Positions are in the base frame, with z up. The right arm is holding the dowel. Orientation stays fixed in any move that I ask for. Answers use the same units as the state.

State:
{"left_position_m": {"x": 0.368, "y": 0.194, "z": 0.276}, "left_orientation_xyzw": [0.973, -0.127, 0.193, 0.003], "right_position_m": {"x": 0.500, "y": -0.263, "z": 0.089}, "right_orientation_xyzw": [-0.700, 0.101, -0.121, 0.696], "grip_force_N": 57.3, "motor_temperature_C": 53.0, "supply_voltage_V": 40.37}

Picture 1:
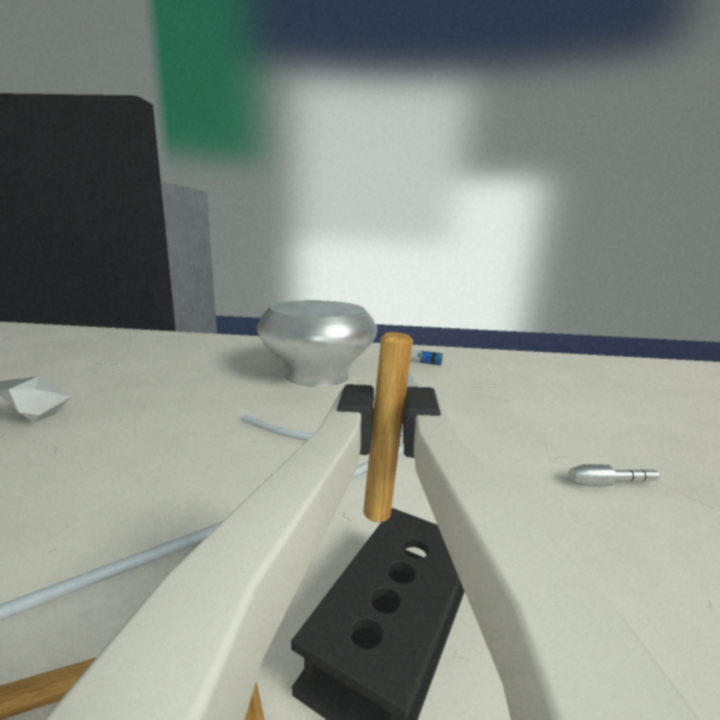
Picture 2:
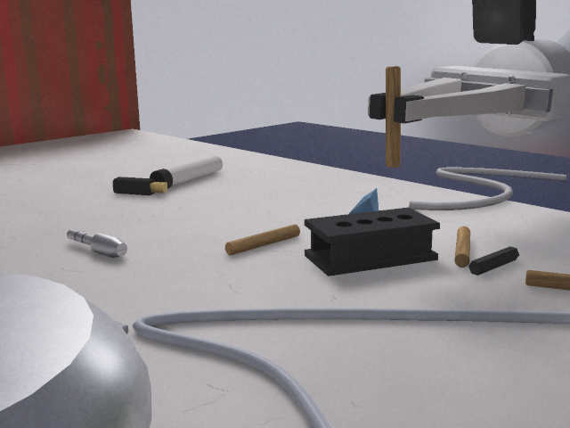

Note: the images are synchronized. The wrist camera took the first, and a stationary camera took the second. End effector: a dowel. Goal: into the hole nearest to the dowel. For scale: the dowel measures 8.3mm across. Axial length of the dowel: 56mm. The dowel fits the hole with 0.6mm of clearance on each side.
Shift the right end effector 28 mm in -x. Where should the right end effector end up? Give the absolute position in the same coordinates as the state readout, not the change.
{"x": 0.472, "y": -0.263, "z": 0.089}
